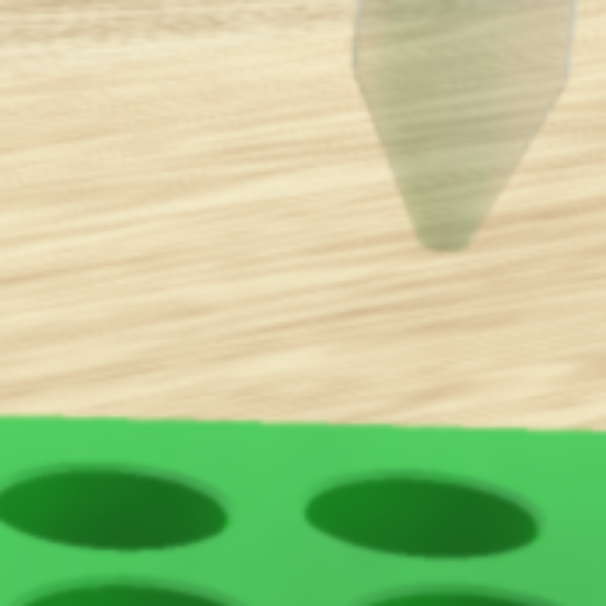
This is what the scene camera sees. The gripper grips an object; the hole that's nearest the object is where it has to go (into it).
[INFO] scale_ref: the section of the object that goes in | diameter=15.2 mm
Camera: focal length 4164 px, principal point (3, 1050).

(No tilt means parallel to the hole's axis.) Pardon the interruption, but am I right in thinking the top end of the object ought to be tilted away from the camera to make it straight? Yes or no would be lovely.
Yes

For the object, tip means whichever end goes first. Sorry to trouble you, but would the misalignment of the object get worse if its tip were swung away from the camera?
Yes

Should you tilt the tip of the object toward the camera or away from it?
toward

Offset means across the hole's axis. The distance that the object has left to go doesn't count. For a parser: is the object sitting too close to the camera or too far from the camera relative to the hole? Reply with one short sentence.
It is too far from the camera.
